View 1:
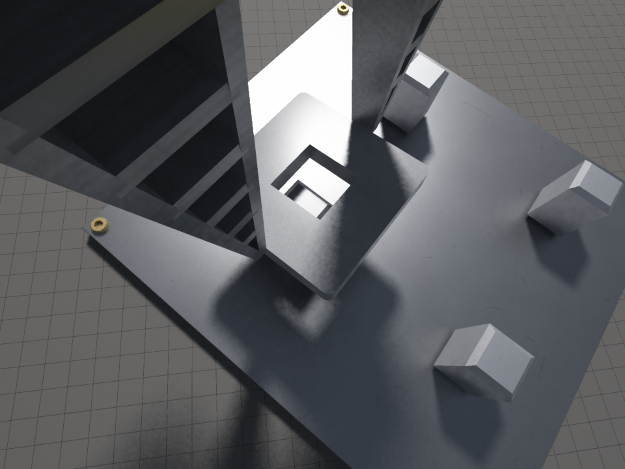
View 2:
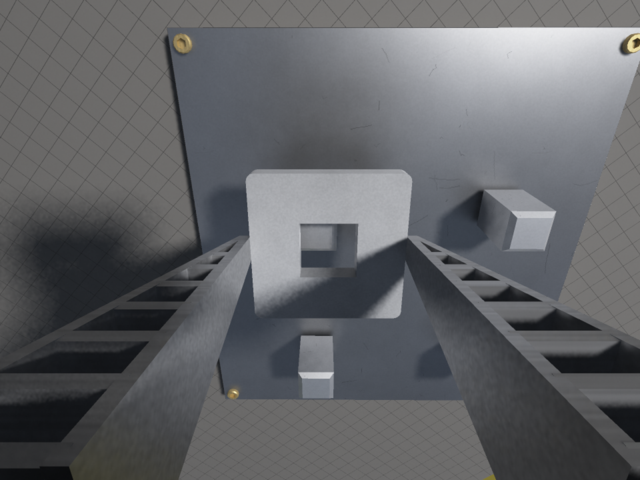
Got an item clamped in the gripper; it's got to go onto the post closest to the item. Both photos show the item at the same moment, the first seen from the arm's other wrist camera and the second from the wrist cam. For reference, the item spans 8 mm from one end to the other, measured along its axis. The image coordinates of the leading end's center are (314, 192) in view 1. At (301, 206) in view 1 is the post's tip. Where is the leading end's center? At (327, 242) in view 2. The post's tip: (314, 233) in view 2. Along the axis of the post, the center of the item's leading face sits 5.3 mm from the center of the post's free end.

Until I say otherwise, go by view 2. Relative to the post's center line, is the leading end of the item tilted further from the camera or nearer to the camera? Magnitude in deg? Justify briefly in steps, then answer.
If it were straight, the item would be seen about 27° from end-on
It's seen about 21° from end-on
Its rear end leans 27 - 21 = 6° nearer to the camera, so its leading end points further from the camera
=> 6° further
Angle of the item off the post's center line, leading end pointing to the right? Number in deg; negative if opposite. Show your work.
Leading end at (327, 242)
10 mm back along its center line: (328, 252)
If it were straight, that would be at (328, 255)
The difference has a component of 0.2 px to the right
At about 2.83 px/mm, that's 0.2 / 2.83 = 0.1 mm
Its rear end leans asin(0.1 / 10) = 1° that way, so its leading end points to the left
=> -1
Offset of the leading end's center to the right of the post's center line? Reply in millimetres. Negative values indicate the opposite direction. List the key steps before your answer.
Leading end at (327, 242), post at (314, 233)
Gap along the axis ≈ 5.3 mm
Pushed straight on, it lands at (327, 236)
Its miss has a component of 12.9 px to the right
Scale that way ≈ 2.56 px/mm
Offset = 12.9 / 2.56 = 5.0 mm
=> 5.0
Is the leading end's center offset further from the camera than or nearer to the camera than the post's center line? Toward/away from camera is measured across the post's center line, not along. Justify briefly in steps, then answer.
View 2: leading end at (327, 242), post at (314, 233)
View 1: leading end at (314, 192), post at (301, 206)
Let g be the gap along the axis, d the offset away from view 2's camera, and s the offset to the right in view 2
s ≈ 5.0 mm
In view 2 it looks 3.3 mm out along the axis: 0.42 g + 0.9 d - 0.04 s = 3.3
In view 1 it looks 5.3 mm out along the axis: 0.41 g - 0.51 d + 0.76 s = 5.3
Solving: g = 5.4 mm, d = 1.4 mm
=> further
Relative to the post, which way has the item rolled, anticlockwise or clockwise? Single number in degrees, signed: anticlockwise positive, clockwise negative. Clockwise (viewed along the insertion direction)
0
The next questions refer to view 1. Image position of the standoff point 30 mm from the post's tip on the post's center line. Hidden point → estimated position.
(306, 163)
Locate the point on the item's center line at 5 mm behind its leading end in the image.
(314, 185)
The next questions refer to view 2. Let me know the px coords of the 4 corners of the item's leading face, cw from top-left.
(249, 169), (407, 169), (396, 306), (258, 306)
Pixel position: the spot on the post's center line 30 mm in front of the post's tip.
(313, 273)
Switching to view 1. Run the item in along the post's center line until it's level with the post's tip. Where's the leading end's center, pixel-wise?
(313, 199)
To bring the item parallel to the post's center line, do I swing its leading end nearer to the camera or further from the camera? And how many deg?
3° further
